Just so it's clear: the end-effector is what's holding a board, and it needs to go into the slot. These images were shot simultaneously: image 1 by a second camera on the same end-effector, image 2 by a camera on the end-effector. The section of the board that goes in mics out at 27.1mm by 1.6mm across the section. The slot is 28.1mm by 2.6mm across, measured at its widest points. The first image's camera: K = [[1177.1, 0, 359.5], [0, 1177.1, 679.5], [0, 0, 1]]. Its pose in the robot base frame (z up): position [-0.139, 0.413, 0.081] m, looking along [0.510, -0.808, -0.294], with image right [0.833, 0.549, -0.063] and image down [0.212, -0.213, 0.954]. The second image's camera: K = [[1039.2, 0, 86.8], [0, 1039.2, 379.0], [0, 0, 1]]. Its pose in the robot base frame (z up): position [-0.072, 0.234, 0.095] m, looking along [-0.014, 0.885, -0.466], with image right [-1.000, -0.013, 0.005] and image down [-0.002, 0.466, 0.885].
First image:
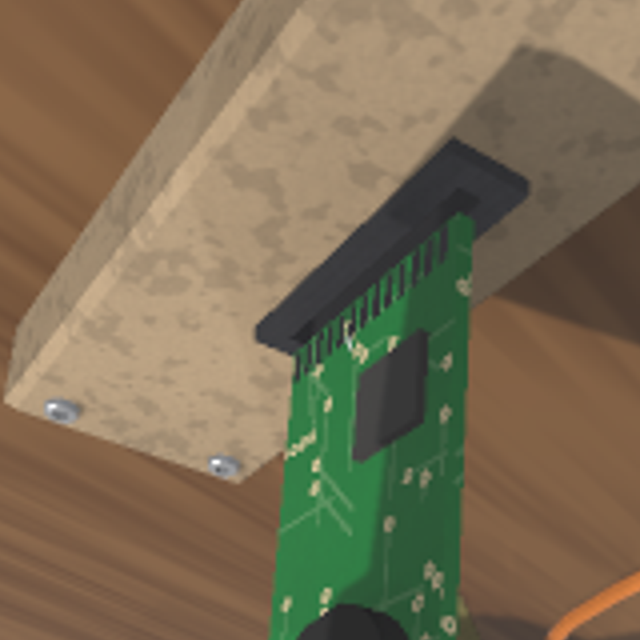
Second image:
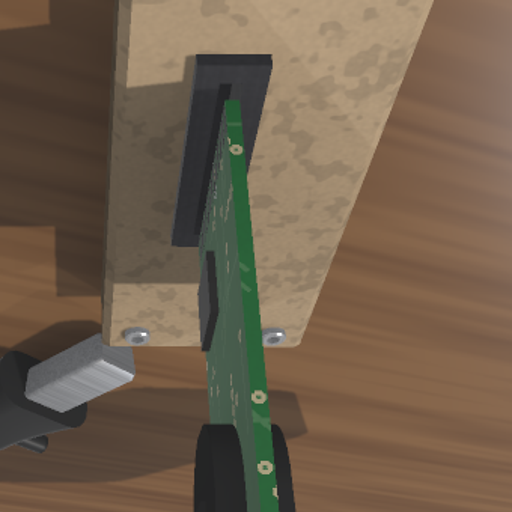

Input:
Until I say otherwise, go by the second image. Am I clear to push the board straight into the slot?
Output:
Yes. It's lined up and straight, so guide it straight in.
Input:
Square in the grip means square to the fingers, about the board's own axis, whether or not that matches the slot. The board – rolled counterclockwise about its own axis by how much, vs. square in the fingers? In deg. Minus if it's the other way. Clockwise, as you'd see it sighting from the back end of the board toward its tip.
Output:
0
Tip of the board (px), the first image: (375, 291)
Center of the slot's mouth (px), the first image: (376, 276)
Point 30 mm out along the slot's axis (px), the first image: (356, 574)
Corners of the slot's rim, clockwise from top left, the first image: (289, 338), (458, 186), (483, 200), (311, 347)
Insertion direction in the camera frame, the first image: [0.06, -0.95, 0.29]
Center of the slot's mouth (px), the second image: (216, 166)
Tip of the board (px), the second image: (216, 177)
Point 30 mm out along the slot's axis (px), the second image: (233, 385)
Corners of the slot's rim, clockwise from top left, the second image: (219, 83), (243, 83), (212, 234), (193, 234)
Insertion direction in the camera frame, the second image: [0.00, -0.88, 0.47]
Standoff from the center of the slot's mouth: 2 mm
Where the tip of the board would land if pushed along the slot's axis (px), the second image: (216, 166)
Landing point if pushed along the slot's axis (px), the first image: (376, 276)
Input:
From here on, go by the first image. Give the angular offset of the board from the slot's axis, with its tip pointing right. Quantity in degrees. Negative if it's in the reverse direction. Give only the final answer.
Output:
0
